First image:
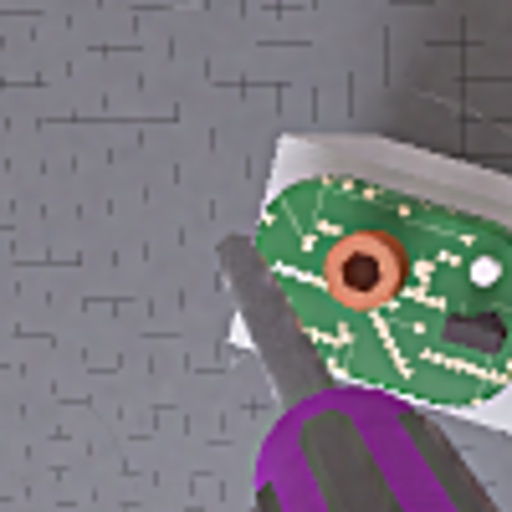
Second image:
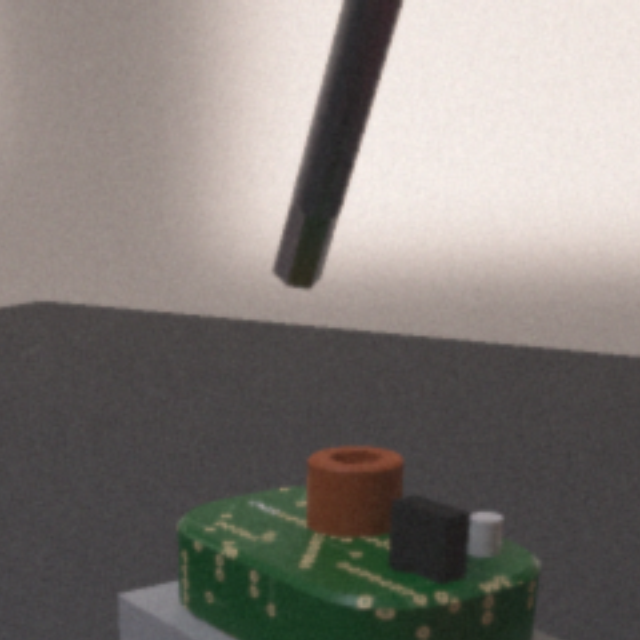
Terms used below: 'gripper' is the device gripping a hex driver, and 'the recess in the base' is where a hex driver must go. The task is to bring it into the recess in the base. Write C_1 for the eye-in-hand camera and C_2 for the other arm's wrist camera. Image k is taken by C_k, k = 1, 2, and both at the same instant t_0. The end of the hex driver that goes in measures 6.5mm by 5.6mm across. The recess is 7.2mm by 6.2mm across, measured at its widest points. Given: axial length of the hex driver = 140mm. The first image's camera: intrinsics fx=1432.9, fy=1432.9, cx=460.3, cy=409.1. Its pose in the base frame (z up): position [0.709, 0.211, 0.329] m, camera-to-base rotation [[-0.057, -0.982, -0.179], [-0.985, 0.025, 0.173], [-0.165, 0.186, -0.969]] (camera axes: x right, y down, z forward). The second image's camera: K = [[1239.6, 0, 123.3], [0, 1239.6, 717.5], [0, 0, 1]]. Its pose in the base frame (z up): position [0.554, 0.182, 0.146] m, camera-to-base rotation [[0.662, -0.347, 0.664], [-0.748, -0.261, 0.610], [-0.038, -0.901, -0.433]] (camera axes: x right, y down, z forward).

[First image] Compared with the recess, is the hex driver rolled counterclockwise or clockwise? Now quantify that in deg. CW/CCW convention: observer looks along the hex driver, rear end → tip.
Can't tell exactly from this view: somewhere between 4° clockwise and 26° counterclockwise. A closer look or another angle would help.
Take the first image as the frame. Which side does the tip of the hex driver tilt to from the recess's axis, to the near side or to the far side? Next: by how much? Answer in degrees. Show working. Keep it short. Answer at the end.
Tip at (235, 252)
50 mm back along its center line: (288, 356)
If it were straight, that would be at (95, 287)
The difference has a component of 144.3 px to the near side
At about 8.29 px/mm, that's 144.3 / 8.29 = 17.4 mm
Its rear end leans asin(17.4 / 50) = 20° that way, so its tip points to the far side
Answer: far side, 20°
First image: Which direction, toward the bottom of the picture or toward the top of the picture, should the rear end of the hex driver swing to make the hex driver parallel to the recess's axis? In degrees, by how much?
up, 16°
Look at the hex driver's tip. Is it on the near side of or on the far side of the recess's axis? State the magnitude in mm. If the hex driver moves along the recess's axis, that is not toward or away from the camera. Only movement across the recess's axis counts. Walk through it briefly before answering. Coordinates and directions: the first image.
The first image: tip at (235, 252), recess at (360, 272)
The second image: tip at (295, 277), recess at (355, 457)
Let g be the gap along the axis, d the offset away from the first image's camera, and s the offset downward in the first image
s ≈ -8.5 mm
In the first image it looks 15.9 mm out along the axis: 0.25 g + 0.97 d + 0.07 s = 15.9
In the second image it looks 22.9 mm out along the axis: 0.97 g + 0.07 d - 0.23 s = 22.9
Solving: g = 20.8 mm, d = 11.7 mm
Answer: far side, 11.7 mm
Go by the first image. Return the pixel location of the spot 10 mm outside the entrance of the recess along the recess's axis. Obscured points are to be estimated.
(345, 278)
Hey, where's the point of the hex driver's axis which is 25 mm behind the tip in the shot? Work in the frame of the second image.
(350, 81)
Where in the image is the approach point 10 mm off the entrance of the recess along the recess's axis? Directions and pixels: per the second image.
(359, 377)
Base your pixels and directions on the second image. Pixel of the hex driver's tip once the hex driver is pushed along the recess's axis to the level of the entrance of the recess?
(292, 436)
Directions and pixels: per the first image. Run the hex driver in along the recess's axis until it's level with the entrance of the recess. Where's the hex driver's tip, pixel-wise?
(276, 242)
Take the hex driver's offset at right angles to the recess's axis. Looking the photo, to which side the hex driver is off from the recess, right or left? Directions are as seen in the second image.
Left
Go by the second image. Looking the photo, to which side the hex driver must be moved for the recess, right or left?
Right
